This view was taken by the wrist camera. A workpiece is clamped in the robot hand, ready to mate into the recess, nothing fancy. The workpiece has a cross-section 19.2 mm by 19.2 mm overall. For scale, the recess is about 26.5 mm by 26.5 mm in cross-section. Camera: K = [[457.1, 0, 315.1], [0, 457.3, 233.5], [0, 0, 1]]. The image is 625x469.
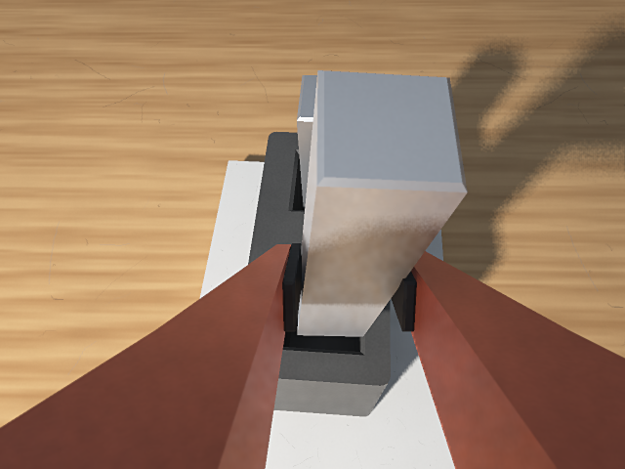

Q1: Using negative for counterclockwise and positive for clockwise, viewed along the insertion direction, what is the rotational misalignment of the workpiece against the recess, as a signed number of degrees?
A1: -4°
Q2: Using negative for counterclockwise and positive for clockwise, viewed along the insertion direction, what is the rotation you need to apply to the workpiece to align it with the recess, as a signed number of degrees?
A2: +4°
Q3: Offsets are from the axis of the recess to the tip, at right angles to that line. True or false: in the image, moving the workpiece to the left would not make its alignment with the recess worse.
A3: True
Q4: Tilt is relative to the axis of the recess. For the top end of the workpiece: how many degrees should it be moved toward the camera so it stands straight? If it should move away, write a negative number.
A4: -4°
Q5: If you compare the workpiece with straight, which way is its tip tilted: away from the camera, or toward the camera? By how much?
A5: Away from the camera, 4 degrees
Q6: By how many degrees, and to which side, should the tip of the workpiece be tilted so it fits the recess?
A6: 5° to the right
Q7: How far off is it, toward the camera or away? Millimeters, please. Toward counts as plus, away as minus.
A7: +3 mm
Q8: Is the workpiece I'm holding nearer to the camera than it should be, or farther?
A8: It's nearer than it should be.
